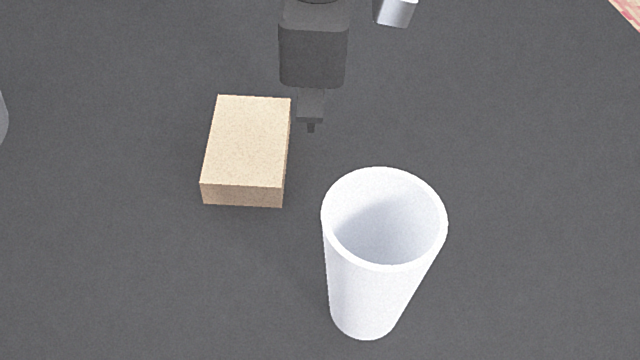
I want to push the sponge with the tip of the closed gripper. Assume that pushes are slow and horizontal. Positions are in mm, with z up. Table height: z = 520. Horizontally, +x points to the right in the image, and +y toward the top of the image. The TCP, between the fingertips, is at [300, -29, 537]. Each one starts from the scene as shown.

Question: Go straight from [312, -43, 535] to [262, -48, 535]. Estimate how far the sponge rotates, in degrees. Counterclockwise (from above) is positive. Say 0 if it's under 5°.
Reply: 0

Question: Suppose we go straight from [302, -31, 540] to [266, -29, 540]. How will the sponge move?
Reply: It slides, and turns counterclockwise by about 10° (seen from above).

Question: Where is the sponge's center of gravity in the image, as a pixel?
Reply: [248, 149]
